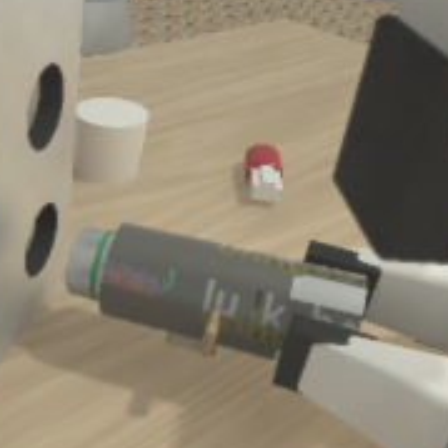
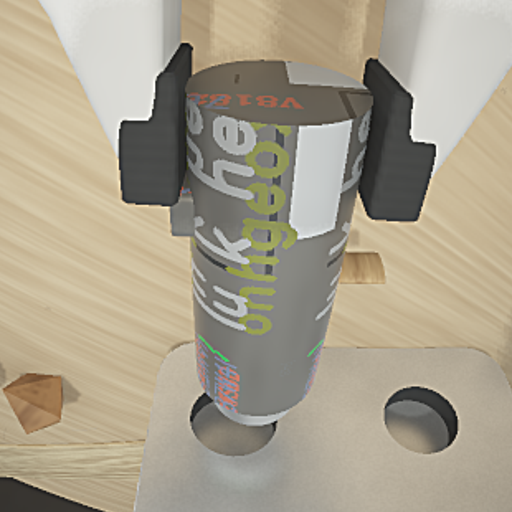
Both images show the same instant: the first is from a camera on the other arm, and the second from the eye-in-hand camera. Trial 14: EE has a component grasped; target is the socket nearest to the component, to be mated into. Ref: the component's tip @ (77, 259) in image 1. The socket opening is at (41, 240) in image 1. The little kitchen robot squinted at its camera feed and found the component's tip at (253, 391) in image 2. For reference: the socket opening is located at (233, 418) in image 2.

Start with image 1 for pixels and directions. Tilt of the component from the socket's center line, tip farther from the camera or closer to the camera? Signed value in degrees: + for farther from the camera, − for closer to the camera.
-1
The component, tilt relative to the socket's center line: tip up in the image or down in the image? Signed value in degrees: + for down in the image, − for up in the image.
2
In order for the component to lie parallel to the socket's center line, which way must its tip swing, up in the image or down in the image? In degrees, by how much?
Up, 2°
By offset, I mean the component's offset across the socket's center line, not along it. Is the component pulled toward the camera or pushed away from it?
pulled
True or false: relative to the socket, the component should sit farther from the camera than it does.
True
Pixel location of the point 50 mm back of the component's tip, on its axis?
(257, 303)
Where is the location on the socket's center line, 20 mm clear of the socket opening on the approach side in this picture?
(106, 258)
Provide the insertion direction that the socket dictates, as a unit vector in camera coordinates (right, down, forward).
[-0.93, -0.26, 0.27]
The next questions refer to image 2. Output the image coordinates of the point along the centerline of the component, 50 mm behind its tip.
(269, 223)
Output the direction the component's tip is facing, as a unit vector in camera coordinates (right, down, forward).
[-0.02, 0.81, 0.58]
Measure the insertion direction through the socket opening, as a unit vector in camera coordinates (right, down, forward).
[-0.05, 0.83, 0.56]
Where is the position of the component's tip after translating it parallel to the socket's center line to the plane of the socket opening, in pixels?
(249, 419)
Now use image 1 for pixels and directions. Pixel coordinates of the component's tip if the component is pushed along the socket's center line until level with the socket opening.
(35, 247)
